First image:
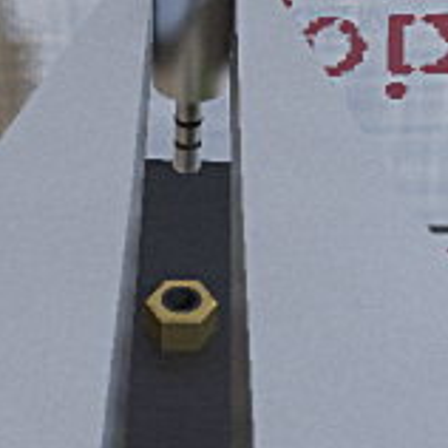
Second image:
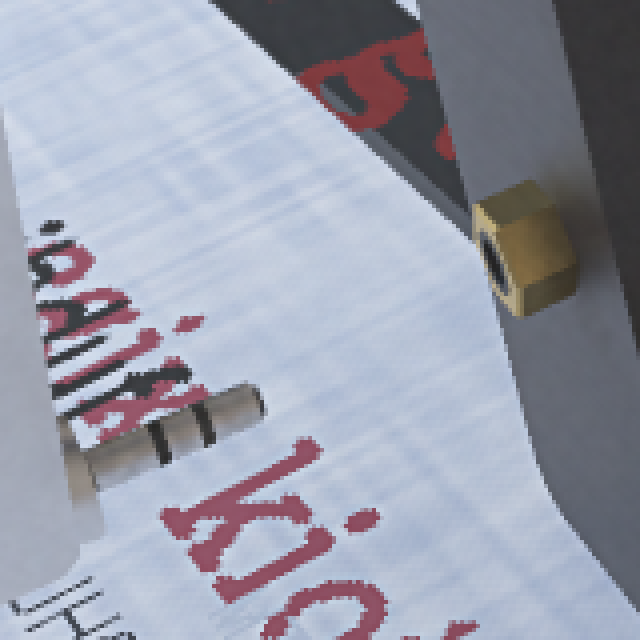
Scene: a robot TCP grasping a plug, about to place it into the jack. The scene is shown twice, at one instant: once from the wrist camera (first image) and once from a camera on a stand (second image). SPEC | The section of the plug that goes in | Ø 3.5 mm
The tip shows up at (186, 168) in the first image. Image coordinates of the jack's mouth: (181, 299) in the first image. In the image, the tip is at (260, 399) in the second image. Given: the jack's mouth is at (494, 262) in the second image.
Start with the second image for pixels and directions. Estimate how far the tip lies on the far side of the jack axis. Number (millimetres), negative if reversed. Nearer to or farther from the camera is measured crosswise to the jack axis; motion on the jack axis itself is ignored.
1.5

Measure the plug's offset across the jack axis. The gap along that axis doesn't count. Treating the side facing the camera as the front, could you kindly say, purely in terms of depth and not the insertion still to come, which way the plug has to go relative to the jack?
Toward the front
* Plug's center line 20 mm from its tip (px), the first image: (191, 40)
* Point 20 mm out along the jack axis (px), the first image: (185, 182)
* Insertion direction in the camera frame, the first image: [-0.05, 0.86, 0.51]
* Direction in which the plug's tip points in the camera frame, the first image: [-0.06, 0.85, 0.53]
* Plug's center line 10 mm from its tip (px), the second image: (135, 452)
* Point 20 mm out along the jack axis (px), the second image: (257, 369)
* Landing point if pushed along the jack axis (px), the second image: (500, 290)
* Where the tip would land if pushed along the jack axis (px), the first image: (182, 286)

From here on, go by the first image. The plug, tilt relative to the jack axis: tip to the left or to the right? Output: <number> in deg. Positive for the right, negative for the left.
-0.4
